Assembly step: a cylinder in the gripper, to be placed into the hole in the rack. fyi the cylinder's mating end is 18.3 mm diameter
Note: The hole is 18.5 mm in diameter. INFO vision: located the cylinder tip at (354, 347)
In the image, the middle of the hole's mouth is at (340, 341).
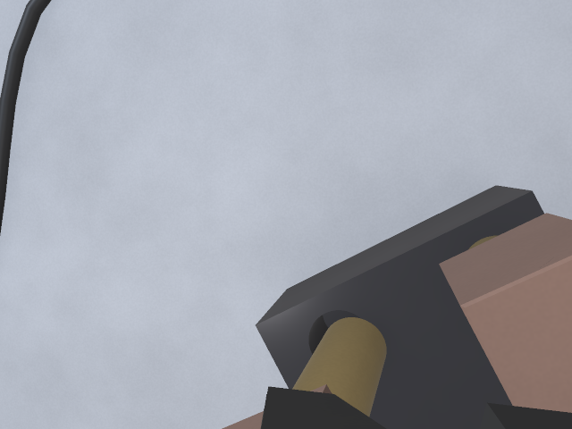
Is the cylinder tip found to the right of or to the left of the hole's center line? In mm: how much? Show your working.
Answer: Tip at (354, 347), hole at (340, 341)
Gap along the axis ≈ 1.4 mm
Pushed straight in, it lands at (354, 345)
Its miss has a component of 15.3 px right
Scale that way ≈ 3.5 px/mm
Offset = 15.3 / 3.5 = 4.4 mm
So: right, 4.4 mm
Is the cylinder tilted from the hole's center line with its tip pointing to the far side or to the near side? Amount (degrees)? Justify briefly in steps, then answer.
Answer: If it were straight, the cylinder would be seen about 20° from end-on
It's seen about 26° from end-on
Its rear end leans 26 - 20 = 6° to the far side, so its tip points to the near side
So: near side, 6 degrees
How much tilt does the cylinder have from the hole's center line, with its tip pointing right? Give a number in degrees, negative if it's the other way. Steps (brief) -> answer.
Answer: Tip at (354, 347)
20 mm back along its center line: (340, 380)
If it were straight, that would be at (348, 374)
The difference has a component of 6.8 px left
At about 4.08 px/mm, that's 6.8 / 4.08 = 1.7 mm
Its rear end leans asin(1.7 / 20) = 5° that way, so its tip points right
So: +5
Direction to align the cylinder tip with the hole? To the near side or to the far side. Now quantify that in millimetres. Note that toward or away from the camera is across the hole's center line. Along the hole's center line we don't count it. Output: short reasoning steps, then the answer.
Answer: Tip at (354, 347), hole at (340, 341)
Gap along the axis ≈ 1.4 mm
Pushed straight in, it lands at (354, 345)
Its miss has a component of 0.4 px to the far side
Scale that way ≈ 3.32 px/mm
Offset = 0.4 / 3.32 = 0.1 mm
So: near side, 0.1 mm
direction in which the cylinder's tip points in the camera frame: [0.29, -0.19, 0.94]
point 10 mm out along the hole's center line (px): (336, 353)
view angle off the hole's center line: 19 degrees
